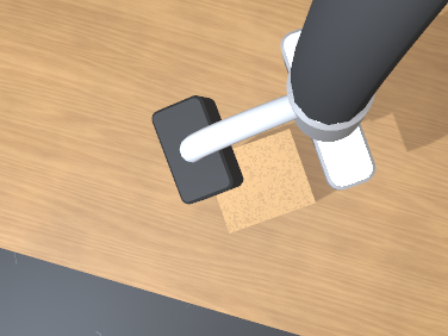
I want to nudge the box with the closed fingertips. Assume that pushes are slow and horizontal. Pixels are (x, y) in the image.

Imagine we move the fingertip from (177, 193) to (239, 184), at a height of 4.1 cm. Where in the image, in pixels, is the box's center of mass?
(262, 181)

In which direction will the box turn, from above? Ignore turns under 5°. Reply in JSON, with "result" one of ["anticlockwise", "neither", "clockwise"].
{"result": "neither"}
